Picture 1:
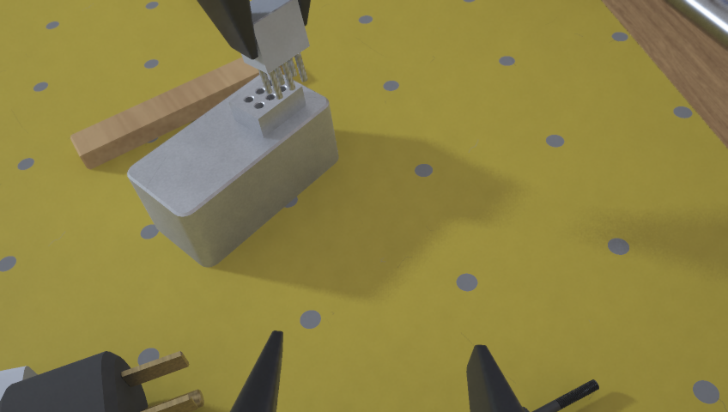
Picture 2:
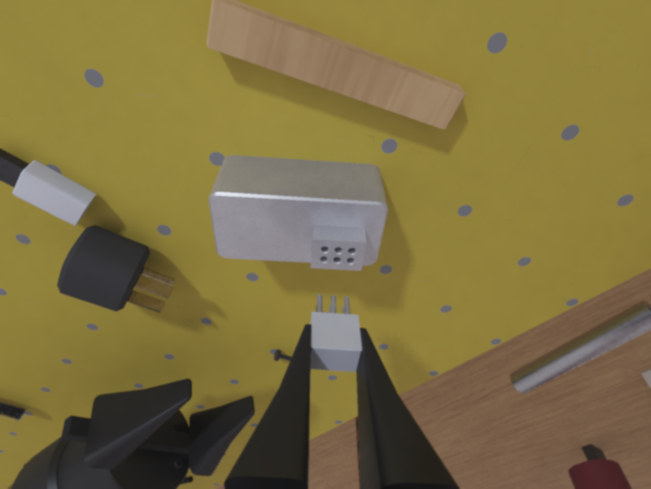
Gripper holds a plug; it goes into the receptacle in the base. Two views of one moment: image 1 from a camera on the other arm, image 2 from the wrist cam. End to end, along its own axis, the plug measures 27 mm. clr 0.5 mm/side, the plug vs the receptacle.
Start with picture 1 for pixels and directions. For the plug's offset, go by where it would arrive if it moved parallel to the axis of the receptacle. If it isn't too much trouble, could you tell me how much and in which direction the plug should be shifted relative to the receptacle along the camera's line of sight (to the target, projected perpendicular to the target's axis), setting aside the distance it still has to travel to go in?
12 mm away from the camera
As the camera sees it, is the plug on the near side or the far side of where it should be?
the near side
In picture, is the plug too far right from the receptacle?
Yes
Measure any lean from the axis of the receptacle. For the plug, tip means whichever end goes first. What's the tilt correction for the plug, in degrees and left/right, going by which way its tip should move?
3° left
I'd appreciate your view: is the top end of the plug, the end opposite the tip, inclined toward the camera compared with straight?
No
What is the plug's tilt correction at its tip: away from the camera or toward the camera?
The tip needs 5° away from the camera.
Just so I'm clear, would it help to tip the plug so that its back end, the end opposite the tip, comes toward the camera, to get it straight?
Yes
